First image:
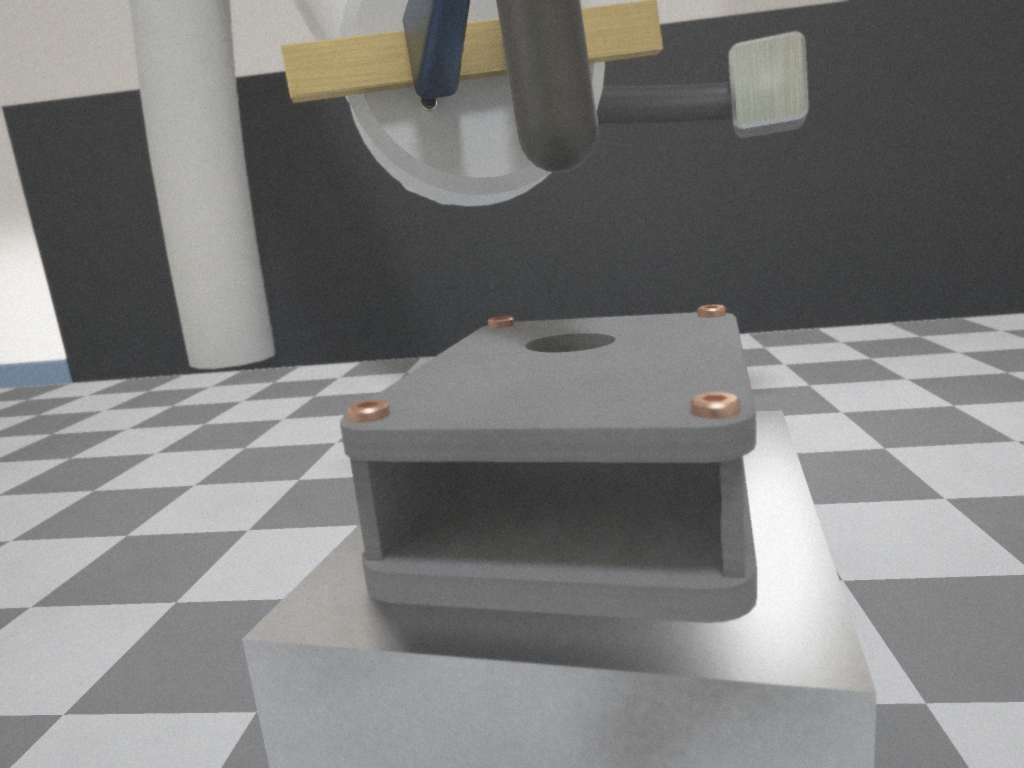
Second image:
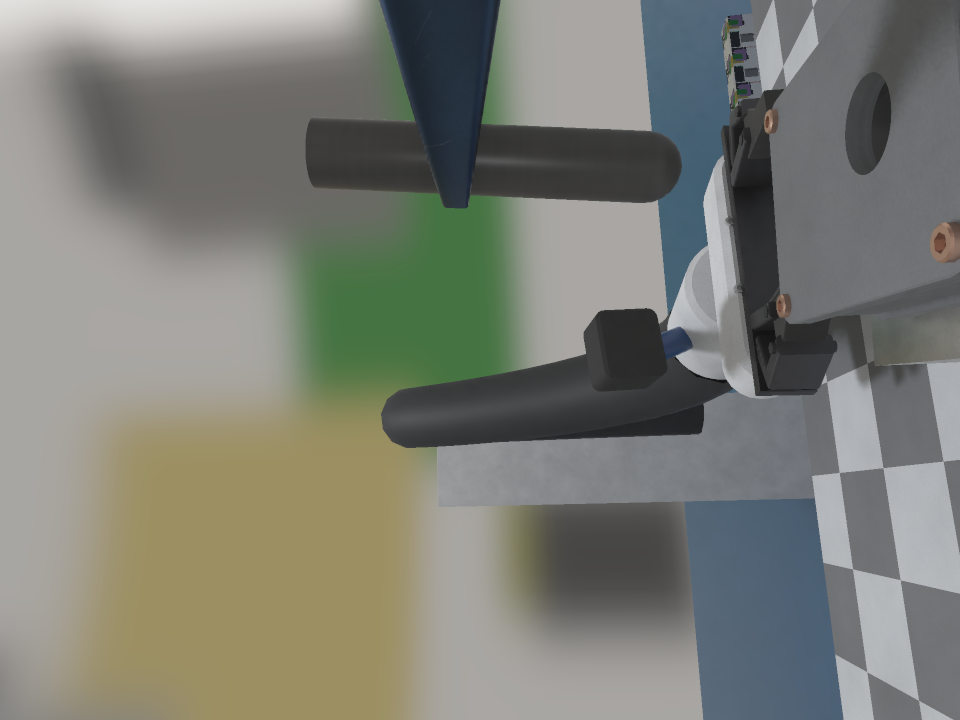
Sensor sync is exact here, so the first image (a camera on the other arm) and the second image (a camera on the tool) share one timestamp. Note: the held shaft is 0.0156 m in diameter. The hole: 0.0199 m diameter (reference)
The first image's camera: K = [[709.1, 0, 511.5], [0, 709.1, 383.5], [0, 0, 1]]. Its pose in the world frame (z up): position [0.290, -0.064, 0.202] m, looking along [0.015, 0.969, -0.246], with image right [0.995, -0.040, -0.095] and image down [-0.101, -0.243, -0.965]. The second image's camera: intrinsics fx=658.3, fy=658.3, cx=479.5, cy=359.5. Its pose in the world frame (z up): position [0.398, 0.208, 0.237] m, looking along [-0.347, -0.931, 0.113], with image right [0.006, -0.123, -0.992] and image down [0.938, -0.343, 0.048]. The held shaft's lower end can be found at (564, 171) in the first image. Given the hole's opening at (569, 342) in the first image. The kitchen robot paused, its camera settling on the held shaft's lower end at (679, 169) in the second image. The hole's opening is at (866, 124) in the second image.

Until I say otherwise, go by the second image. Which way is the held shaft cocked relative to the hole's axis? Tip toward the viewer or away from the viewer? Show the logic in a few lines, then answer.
Tip at (679, 169)
50 mm back along its center line: (457, 159)
If it were straight, that would be at (459, 186)
The difference has a component of 1.3 px toward the viewer
At about 0.55 px/mm, that's 1.3 / 0.55 = 2.4 mm
Its rear end leans asin(2.4 / 50) = 3° that way, so its tip points away from the viewer
Answer: Away
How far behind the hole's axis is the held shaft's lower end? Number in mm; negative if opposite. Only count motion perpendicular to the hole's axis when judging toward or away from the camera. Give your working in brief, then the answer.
The second image: tip at (679, 169), hole at (866, 124)
The first image: tip at (564, 171), hole at (569, 342)
Let g be the gap along the axis, d the offset away from the second image's camera, and s the offset downward in the second image
s ≈ 6.0 mm
In the second image it looks 35.7 mm out along the axis: 0.92 g + 0.4 d - 0.01 s = 35.7
In the first image it looks 33.3 mm out along the axis: 0.98 g - 0.17 d - 0.1 s = 33.3
Solving: g = 35.8 mm, d = 7.0 mm
Answer: 7.0
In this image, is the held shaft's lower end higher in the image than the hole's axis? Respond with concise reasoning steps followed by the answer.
Tip at (679, 169), hole at (866, 124)
Gap along the axis ≈ 35.8 mm
Pushed straight in, it lands at (848, 155)
Its miss has a component of 29.8 px toward the bottom of the picture
Scale that way ≈ 4.98 px/mm
Offset = 29.8 / 4.98 = 6.0 mm
Answer: No
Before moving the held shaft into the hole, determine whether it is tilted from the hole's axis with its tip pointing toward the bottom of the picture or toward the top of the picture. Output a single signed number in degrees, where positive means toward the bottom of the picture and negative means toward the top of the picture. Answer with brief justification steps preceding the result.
Tip at (679, 169)
50 mm back along its center line: (457, 159)
If it were straight, that would be at (459, 186)
The difference has a component of 27.3 px toward the top of the picture
At about 4.53 px/mm, that's 27.3 / 4.53 = 6.0 mm
Its rear end leans asin(6.0 / 50) = 7° that way, so its tip points toward the bottom of the picture
Answer: 7
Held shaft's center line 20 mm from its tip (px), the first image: (547, 64)
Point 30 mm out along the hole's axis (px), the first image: (559, 202)
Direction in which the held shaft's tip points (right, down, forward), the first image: [0.17, 0.98, 0.14]
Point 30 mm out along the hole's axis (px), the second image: (715, 137)
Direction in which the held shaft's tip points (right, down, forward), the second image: [1.00, 0.05, -0.03]
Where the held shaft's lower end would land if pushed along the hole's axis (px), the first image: (577, 350)
